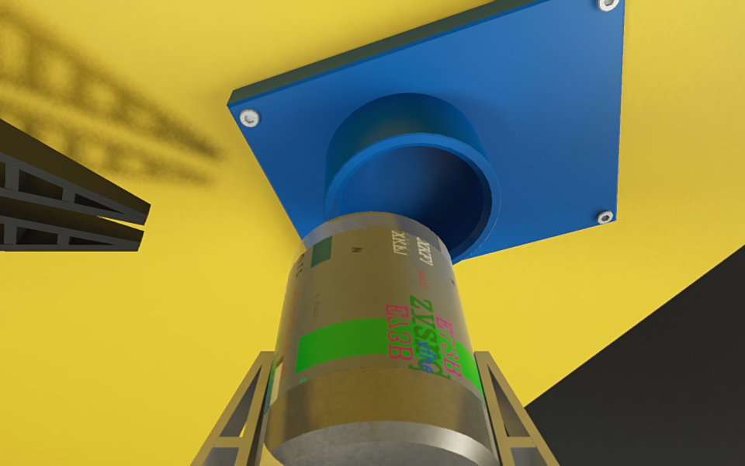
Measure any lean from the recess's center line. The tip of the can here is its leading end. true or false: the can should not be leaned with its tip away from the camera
true
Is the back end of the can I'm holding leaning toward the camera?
Yes.
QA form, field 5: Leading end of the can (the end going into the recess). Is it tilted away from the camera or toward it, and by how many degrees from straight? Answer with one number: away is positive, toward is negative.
2°
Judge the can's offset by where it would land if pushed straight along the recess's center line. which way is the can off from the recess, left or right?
left
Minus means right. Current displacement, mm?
13.8 mm
